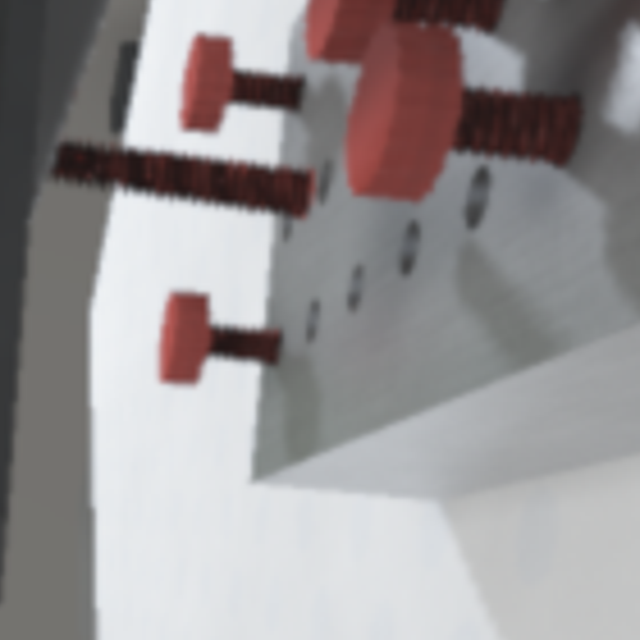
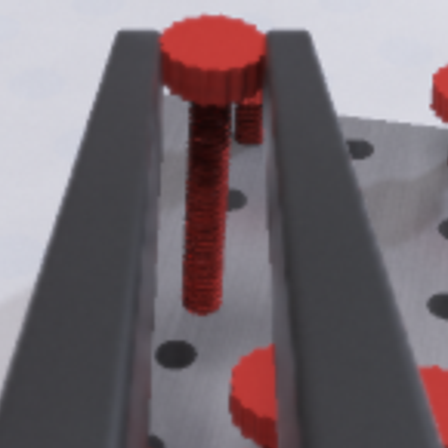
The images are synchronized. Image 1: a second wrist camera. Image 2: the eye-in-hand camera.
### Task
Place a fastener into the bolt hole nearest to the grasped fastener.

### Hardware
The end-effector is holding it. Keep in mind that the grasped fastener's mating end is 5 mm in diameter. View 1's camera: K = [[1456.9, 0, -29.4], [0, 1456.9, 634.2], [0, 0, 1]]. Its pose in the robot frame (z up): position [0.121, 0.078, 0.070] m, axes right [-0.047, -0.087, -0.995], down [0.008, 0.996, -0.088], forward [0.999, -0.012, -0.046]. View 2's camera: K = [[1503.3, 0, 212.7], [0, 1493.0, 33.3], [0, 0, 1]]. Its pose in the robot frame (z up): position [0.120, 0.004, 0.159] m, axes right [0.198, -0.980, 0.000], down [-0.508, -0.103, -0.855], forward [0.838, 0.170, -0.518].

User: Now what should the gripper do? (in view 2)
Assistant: Swing the fastener's tail end 2.4° to the left, pivoting on its tip. Shift the fastener 3.2 mm to the left and 2.2 mm away from the viewer. Then push it straight in.
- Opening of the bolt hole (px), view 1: [409, 248]
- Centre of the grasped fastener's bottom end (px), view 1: [309, 194]
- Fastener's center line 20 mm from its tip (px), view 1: [97, 166]
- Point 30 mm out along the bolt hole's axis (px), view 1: [96, 216]
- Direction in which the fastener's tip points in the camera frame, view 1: [0.99, 0.13, 0.03]
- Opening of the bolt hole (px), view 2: [175, 354]
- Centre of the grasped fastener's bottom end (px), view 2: [201, 303]
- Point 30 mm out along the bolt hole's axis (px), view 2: [172, 163]
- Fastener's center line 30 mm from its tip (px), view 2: [211, 97]
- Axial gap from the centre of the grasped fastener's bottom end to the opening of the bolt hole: 10.4 mm
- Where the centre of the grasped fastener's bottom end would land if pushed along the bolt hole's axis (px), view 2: [201, 366]
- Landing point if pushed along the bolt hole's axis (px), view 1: [418, 206]
